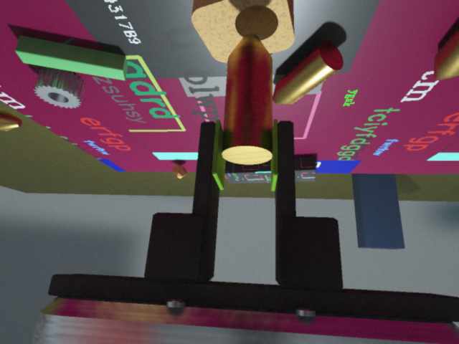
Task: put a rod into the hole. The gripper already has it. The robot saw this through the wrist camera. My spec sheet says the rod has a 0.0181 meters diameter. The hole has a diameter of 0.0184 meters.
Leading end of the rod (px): [250, 40]
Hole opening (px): [256, 24]
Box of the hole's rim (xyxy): [235, 5, 278, 40]
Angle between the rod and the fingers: 2 deg
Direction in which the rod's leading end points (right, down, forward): [0.04, -0.95, 0.30]
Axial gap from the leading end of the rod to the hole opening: 9.0 mm
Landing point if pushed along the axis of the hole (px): [251, 23]
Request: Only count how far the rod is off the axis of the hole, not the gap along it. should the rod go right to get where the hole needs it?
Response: yes
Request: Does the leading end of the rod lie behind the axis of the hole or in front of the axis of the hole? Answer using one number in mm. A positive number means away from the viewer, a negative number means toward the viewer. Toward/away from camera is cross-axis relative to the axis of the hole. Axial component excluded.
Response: -0.4
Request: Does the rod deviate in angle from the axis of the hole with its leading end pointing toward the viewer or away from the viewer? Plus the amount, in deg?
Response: 0 deg
